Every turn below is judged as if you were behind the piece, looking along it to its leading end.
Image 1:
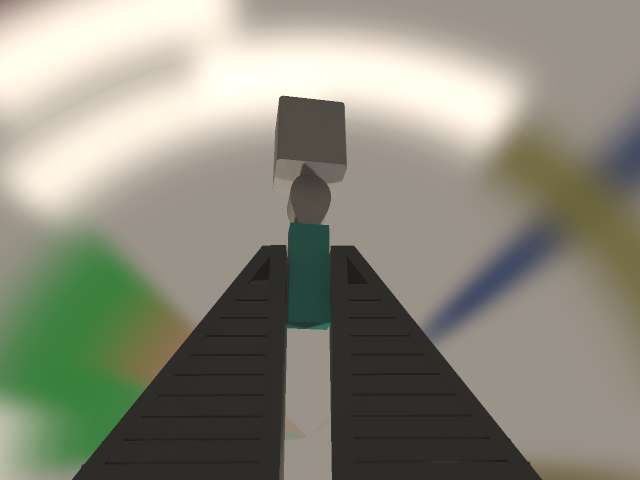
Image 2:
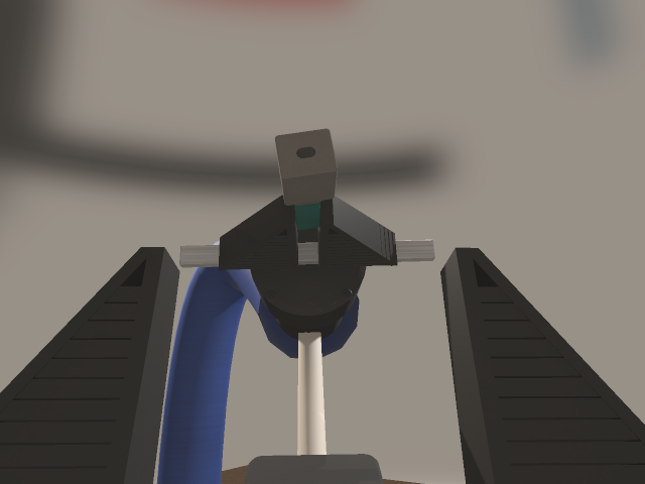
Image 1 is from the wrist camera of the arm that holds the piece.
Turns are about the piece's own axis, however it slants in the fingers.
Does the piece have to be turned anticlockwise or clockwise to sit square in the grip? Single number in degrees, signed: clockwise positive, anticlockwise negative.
-8
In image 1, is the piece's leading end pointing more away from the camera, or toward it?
away
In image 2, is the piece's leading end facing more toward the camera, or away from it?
toward
